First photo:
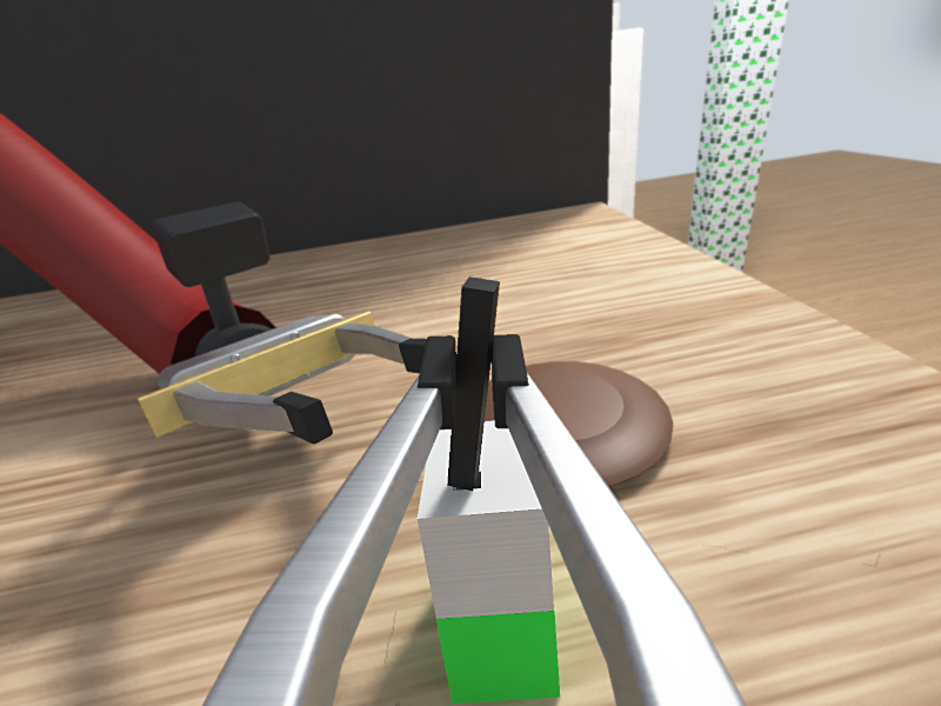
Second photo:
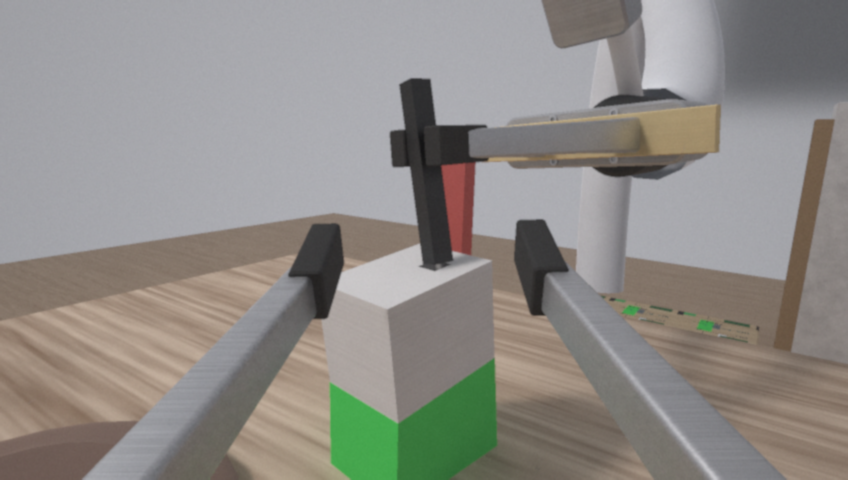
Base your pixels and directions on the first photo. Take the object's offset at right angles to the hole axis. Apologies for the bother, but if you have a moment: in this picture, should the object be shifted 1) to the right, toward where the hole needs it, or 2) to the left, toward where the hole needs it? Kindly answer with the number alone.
1
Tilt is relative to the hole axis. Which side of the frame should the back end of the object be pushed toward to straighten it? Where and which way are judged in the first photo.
Left
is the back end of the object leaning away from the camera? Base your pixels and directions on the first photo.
no
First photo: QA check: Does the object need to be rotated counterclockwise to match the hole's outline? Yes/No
Yes
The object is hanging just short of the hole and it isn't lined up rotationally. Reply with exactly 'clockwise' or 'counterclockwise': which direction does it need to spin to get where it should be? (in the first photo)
counterclockwise
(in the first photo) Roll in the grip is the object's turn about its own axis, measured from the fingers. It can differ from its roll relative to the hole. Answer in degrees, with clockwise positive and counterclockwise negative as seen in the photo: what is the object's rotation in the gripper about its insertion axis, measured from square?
+13°
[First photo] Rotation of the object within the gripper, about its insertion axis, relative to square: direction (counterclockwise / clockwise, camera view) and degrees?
clockwise, 13°
